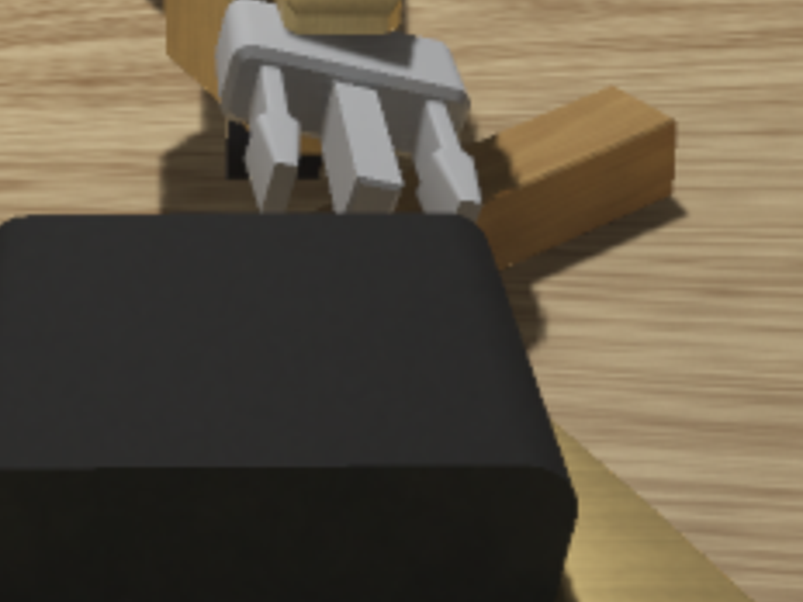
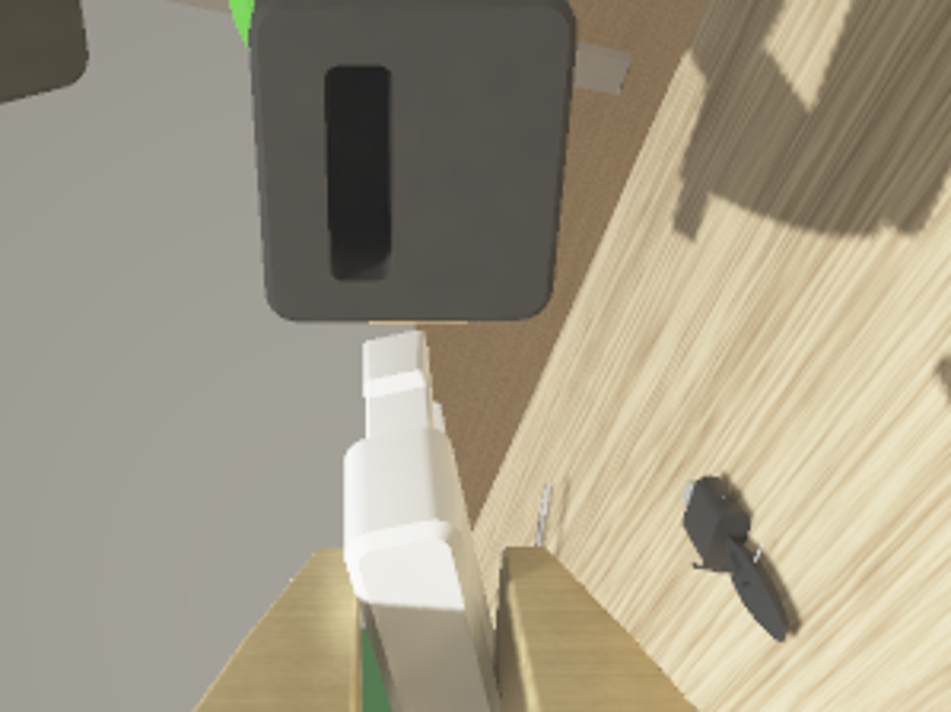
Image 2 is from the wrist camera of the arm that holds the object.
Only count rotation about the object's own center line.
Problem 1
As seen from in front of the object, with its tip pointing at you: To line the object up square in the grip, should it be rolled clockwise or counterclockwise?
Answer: Counterclockwise

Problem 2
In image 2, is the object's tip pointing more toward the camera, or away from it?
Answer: Away

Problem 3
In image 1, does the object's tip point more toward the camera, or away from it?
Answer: Toward

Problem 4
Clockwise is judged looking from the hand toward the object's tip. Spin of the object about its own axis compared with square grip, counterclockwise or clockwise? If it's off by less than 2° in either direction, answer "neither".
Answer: Counterclockwise
